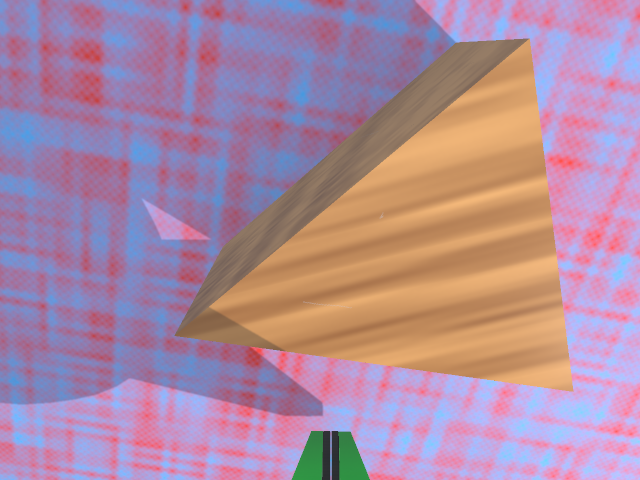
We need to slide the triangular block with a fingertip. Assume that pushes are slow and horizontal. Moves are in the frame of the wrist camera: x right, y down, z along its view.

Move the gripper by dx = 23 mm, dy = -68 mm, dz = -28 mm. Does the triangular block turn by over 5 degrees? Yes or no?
Yes

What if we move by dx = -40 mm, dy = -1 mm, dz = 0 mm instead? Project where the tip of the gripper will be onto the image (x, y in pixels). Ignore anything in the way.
(195, 431)
